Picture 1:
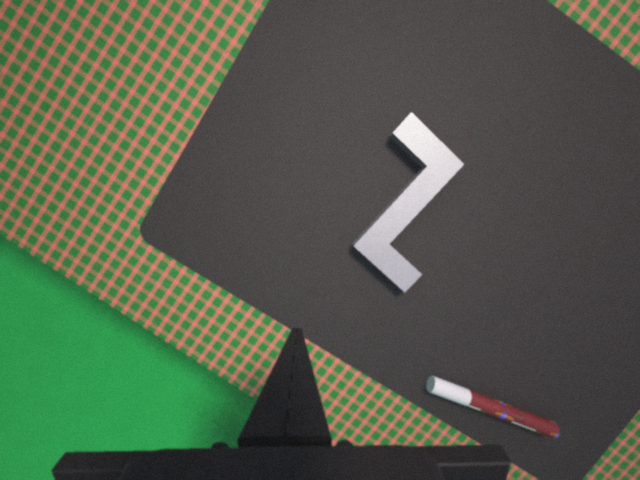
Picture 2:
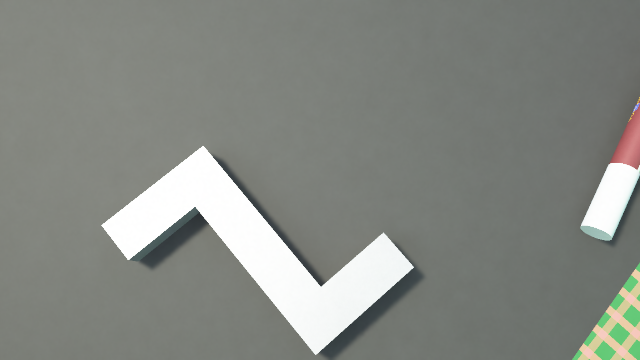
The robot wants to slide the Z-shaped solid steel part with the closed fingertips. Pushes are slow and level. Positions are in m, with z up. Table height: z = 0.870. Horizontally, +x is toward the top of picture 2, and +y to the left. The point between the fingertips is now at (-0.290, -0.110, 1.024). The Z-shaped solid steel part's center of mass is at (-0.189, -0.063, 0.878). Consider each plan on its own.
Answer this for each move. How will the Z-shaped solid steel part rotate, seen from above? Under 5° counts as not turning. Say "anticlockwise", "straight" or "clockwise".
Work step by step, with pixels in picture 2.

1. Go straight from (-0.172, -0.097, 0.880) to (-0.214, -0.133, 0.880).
Center of mass: (258, 247)
Path: (321, 215) to (390, 295)
Looking along the push, its line passes 0.036 m left of the center of mass.
Pushing on the left turns it clockwise.
Answer: clockwise

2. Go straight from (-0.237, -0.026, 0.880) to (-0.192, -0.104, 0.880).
Center of mass: (258, 247)
Path: (181, 340) to (334, 252)
Looking along the push, its line passes 0.022 m right of the center of mass.
Pushing on the right turns it counterclockwise.
Answer: anticlockwise
